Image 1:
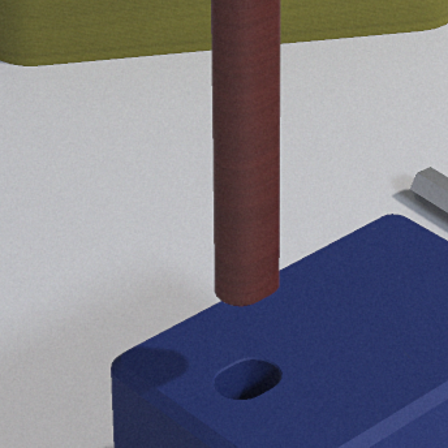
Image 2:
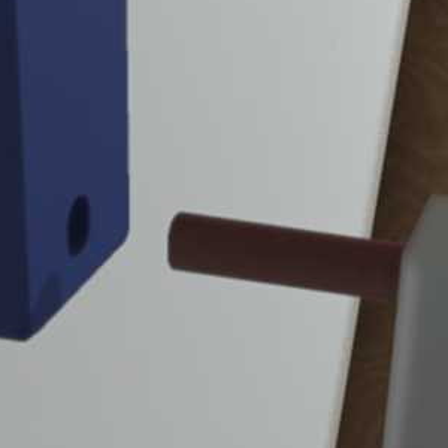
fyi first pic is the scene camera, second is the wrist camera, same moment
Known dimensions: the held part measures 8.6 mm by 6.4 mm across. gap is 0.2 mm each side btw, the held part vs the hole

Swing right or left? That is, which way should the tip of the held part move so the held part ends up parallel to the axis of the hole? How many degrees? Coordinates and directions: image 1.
0°
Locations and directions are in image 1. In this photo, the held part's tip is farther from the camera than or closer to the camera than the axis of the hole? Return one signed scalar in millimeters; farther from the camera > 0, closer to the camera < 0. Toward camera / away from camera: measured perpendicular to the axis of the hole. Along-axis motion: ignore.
+0.1
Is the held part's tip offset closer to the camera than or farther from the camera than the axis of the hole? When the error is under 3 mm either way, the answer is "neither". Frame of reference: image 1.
neither
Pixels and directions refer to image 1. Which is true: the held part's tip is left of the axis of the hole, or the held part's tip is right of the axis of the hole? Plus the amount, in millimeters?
0.0 mm
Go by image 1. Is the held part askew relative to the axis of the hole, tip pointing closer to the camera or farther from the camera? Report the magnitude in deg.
0°
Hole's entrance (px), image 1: (247, 378)
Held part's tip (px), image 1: (247, 289)
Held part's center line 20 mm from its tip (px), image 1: (246, 151)
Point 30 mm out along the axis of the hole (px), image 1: (246, 176)
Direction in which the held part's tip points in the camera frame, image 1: [0.00, 0.90, 0.44]
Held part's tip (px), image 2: (174, 240)
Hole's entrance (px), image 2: (79, 226)
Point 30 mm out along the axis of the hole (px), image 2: (290, 257)
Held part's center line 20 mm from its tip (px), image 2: (316, 261)
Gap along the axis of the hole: 13.6 mm
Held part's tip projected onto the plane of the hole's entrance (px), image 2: (78, 226)
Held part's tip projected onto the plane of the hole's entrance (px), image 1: (247, 377)
